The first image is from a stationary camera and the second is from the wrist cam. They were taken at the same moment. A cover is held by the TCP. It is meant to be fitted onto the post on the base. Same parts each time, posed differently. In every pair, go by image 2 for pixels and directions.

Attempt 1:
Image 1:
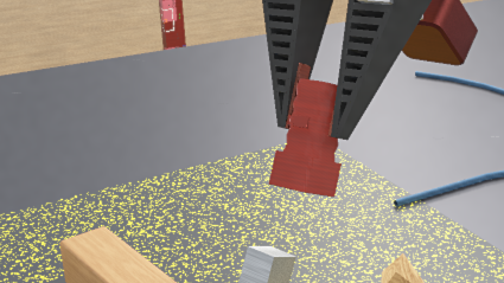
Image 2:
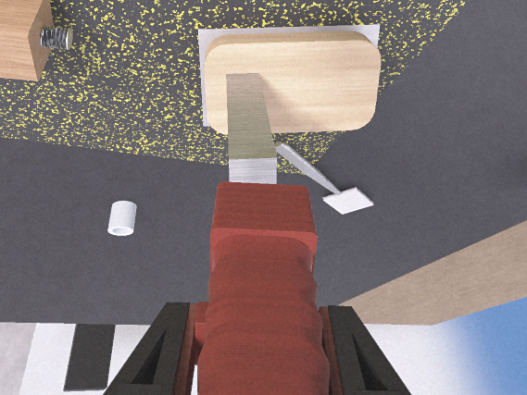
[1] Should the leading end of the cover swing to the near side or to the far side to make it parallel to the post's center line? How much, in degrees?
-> 3° to the near side
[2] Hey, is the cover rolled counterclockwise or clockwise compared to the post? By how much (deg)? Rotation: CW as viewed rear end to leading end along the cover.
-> 3° clockwise

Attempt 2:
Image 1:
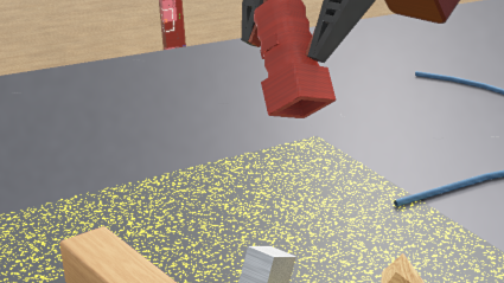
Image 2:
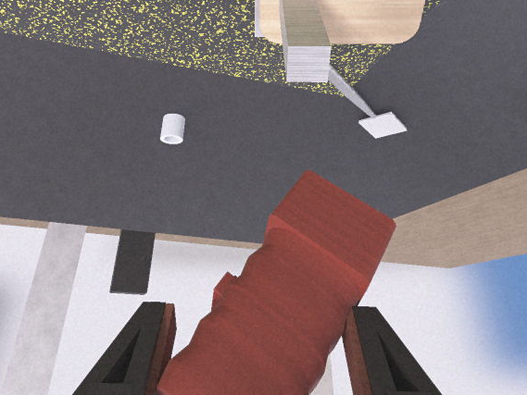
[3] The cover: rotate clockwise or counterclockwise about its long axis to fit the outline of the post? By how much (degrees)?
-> 9° counterclockwise

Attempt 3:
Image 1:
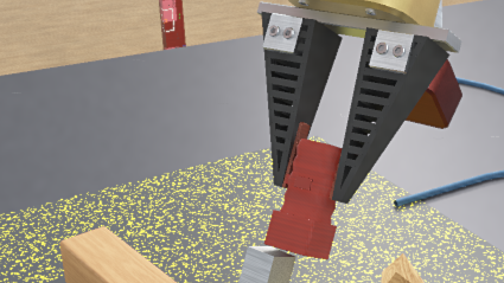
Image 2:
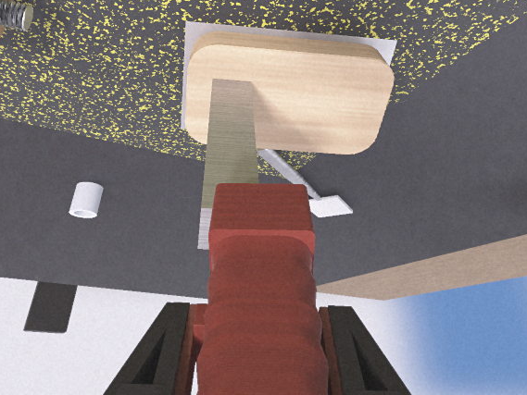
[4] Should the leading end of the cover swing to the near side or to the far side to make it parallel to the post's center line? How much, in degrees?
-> 7° to the near side
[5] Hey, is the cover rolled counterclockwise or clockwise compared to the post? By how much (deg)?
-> 7° counterclockwise

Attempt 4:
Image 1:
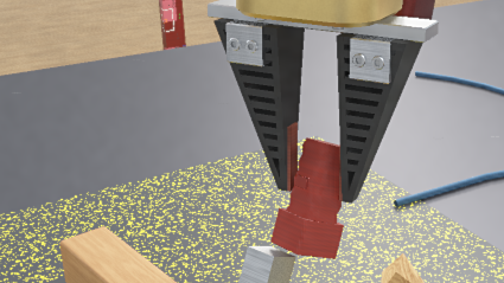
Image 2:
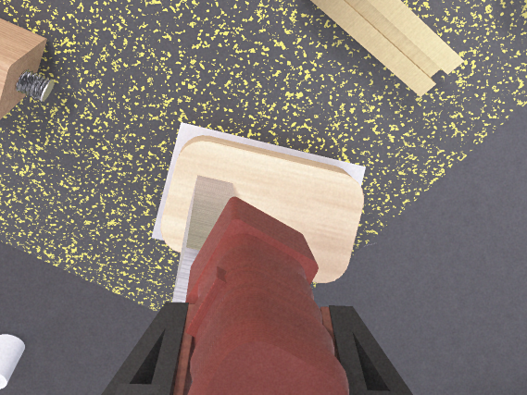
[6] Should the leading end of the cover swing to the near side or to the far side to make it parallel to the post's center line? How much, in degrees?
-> 1° to the near side
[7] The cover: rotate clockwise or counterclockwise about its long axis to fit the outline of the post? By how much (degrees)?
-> 16° counterclockwise

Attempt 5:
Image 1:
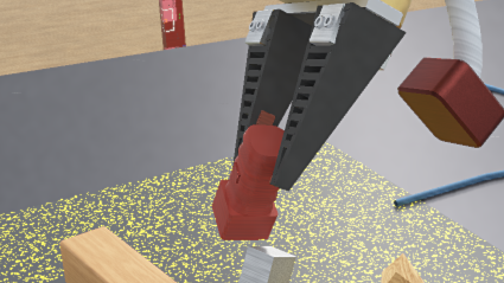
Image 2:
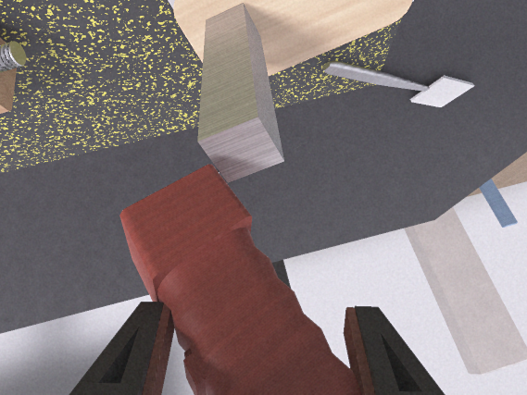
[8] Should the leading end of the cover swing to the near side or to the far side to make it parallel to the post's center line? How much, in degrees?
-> 8° to the far side
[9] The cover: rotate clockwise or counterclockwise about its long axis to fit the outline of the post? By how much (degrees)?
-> 25° counterclockwise
